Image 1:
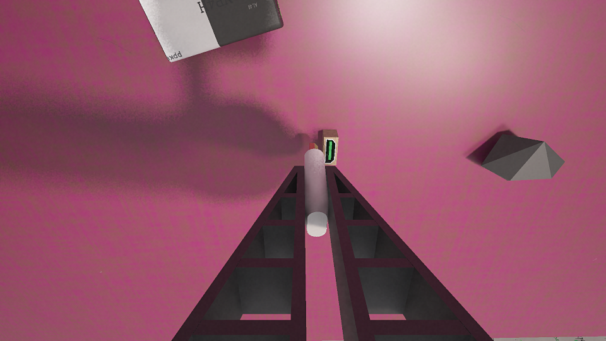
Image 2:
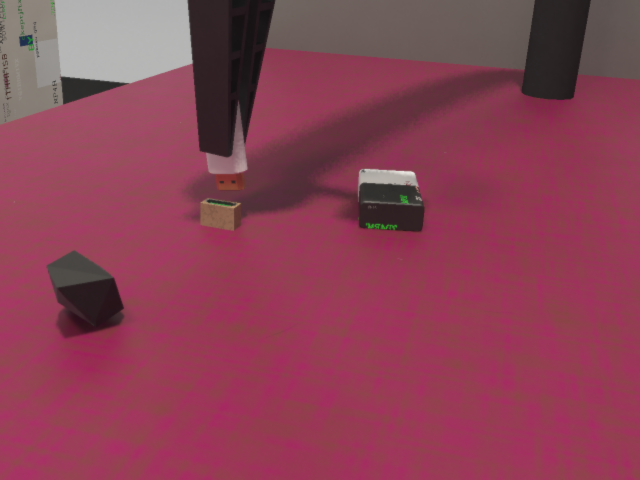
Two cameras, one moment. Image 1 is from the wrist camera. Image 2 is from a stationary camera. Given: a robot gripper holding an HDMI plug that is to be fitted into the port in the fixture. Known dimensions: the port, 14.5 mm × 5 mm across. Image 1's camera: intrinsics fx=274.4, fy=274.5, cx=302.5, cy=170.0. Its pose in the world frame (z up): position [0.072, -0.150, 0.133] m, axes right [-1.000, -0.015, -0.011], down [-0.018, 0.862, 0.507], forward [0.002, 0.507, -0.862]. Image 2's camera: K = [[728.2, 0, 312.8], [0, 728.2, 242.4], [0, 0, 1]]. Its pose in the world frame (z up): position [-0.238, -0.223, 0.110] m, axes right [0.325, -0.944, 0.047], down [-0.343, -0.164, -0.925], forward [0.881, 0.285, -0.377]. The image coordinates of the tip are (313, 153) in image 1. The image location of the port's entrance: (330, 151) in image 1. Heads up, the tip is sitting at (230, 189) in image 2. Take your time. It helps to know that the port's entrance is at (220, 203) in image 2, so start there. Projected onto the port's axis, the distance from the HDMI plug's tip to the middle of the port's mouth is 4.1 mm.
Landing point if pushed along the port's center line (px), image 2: (230, 197)
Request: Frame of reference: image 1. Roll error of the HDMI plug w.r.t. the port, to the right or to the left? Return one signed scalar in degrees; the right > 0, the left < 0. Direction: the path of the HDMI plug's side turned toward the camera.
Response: -1
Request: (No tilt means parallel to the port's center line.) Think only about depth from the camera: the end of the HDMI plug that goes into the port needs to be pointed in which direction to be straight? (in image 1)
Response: Away from the camera
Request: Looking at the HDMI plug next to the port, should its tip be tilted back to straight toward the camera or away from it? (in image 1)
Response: Its tip should be tilted back away from the camera.
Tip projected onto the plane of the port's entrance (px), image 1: (313, 150)
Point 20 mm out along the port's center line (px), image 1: (333, 169)
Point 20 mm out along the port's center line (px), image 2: (220, 162)
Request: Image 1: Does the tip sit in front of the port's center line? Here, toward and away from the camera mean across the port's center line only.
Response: Yes
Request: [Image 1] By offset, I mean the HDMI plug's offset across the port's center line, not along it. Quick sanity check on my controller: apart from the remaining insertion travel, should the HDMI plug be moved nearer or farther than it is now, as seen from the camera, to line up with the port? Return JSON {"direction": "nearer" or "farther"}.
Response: {"direction": "farther"}
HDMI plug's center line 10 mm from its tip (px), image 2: (227, 169)
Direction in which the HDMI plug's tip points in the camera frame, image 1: [0.00, -0.63, 0.78]
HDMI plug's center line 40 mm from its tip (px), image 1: (316, 207)
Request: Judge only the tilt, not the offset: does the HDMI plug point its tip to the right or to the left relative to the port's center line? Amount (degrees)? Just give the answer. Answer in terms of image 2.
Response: Right, 8°
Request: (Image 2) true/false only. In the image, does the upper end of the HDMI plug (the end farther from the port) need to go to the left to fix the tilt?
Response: false
